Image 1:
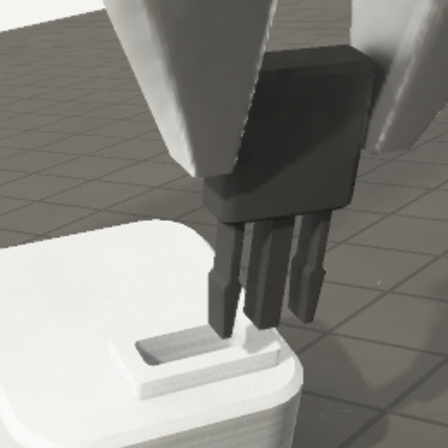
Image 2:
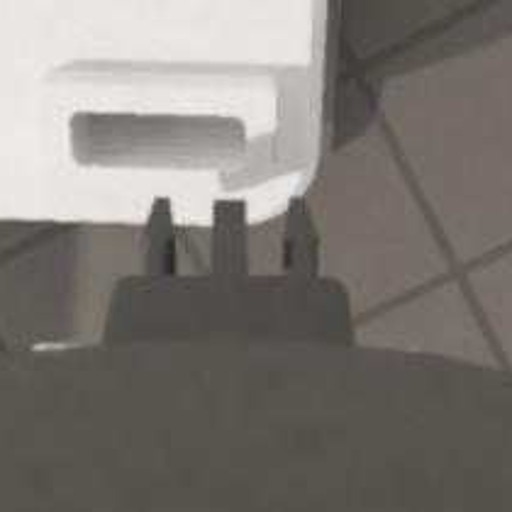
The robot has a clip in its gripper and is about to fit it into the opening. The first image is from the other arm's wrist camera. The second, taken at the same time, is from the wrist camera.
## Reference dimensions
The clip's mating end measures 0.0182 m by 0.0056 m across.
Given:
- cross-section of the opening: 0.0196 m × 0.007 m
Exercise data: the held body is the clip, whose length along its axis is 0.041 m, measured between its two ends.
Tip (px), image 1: (260, 321)
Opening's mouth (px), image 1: (194, 341)
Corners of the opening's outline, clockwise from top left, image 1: (131, 341), (238, 316), (256, 341), (147, 367)
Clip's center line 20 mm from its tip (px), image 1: (276, 205)
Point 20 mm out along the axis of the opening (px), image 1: (203, 238)
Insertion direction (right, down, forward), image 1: [-0.03, 0.69, 0.72]
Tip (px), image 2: (229, 219)
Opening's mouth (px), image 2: (157, 141)
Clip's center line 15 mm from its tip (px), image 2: (229, 286)
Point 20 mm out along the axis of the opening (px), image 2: (135, 237)
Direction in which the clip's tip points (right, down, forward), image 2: [0.01, -0.49, 0.87]
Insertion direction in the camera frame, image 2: [0.06, -0.57, 0.82]
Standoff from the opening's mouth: 6.2 mm
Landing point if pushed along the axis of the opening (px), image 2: (232, 191)
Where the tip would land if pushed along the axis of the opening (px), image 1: (256, 352)
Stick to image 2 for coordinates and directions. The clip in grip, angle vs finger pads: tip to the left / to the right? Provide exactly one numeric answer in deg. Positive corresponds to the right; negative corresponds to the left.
0
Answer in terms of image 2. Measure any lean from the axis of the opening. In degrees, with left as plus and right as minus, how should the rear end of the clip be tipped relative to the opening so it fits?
+2°
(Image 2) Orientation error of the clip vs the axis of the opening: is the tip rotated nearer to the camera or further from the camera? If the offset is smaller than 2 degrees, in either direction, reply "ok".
Further
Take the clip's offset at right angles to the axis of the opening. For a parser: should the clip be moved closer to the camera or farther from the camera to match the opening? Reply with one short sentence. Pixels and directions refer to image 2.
It should be moved closer to the camera.
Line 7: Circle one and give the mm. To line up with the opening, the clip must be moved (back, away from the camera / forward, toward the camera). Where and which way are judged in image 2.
Forward, toward the camera, 4.5 mm
